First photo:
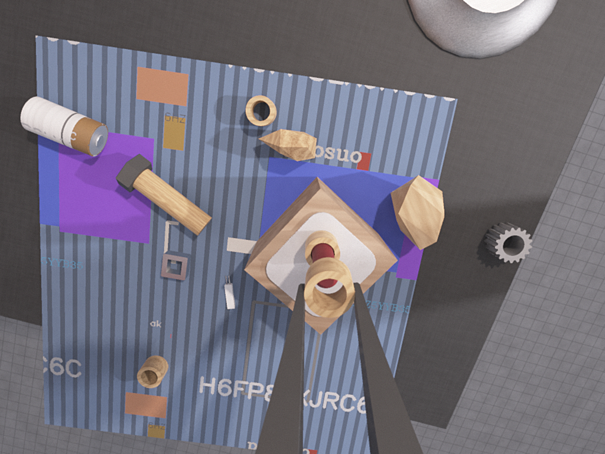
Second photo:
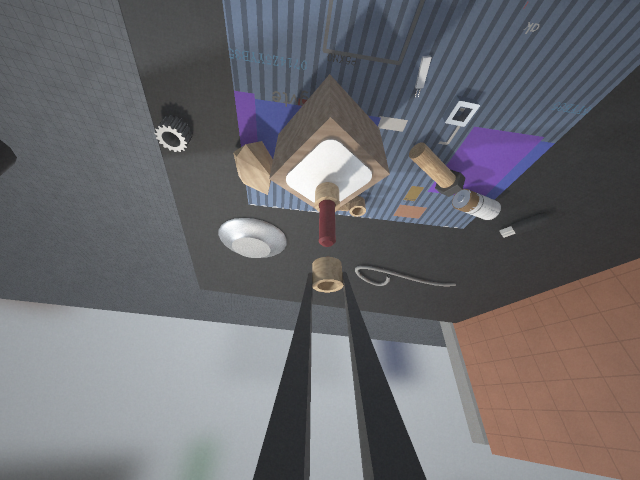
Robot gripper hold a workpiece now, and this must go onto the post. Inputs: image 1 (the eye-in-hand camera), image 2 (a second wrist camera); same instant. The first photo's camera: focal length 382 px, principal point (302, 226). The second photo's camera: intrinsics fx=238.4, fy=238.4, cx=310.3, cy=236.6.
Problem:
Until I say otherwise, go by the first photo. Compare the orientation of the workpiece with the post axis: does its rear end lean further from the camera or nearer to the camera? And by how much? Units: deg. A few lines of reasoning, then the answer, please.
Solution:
Leading end at (328, 278)
10 mm back along its center line: (329, 287)
If it were straight, that would be at (329, 287)
The difference has a component of 0.1 px further from the camera
At about 2.14 px/mm, that's 0.1 / 2.14 = 0.0 mm
Its rear end leans asin(0.0 / 10) = 0° that way
=> 0°

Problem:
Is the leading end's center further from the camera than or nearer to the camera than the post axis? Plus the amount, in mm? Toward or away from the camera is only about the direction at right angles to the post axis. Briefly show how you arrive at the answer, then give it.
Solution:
The first photo: leading end at (328, 278), post at (326, 278)
The second photo: leading end at (326, 264), post at (327, 243)
Let g be the gap along the axis, d the offset away from the first photo's camera, and s the offset to the right in the first photo
s ≈ 0.9 mm
In the first photo it looks 0.5 mm out along the axis: 0.37 g + 0.93 d - 0.01 s = 0.5
In the second photo it looks 14.8 mm out along the axis: 0.83 g - 0.55 d + 0.07 s = 14.8
Solving: g = 14.3 mm, d = -5.2 mm
=> Nearer, 5.2 mm

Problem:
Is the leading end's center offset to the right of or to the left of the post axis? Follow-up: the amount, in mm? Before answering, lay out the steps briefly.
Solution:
Leading end at (328, 278), post at (326, 278)
Gap along the axis ≈ 14.3 mm
Pushed straight on, it lands at (326, 268)
Its miss has a component of 1.9 px to the right
Scale that way ≈ 2.0 px/mm
Offset = 1.9 / 2.0 = 1.0 mm
=> Right, 1.0 mm

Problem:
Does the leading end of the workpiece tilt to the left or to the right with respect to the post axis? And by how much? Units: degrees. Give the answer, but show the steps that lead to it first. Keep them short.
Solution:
Leading end at (328, 278)
10 mm back along its center line: (329, 287)
If it were straight, that would be at (329, 287)
The difference has a component of 0.8 px to the left
At about 2.3 px/mm, that's 0.8 / 2.3 = 0.3 mm
Its rear end leans asin(0.3 / 10) = 2° that way, so its leading end points to the right
=> Right, 2°
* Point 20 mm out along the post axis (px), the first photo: (328, 294)
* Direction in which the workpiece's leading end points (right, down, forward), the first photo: [0.04, -0.25, 0.97]
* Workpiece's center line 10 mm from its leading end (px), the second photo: (327, 276)
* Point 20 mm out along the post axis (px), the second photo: (327, 267)
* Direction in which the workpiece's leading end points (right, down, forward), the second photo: [0.00, -0.81, 0.59]
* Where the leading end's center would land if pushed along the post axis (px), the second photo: (326, 247)

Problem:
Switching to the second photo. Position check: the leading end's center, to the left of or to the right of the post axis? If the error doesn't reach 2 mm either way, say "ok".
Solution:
ok

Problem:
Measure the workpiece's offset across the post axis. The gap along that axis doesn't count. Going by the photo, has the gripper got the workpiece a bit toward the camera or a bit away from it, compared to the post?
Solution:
A bit away from the camera, 5.2 mm.

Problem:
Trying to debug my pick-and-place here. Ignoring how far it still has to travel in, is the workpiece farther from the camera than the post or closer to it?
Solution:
Farther
